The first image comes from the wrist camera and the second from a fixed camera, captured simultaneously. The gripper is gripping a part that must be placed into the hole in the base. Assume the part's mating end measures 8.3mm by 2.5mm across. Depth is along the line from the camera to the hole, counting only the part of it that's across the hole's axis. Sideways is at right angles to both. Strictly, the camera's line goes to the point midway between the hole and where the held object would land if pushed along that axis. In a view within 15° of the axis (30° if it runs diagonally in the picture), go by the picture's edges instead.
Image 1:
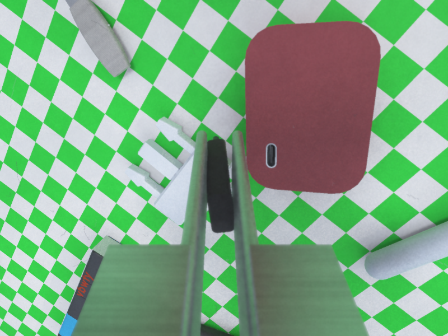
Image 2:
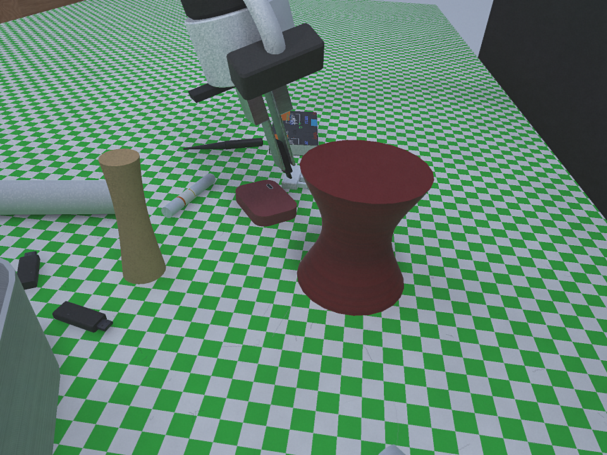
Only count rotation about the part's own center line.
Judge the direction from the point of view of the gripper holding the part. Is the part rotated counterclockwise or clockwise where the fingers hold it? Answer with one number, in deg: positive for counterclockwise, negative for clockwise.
6
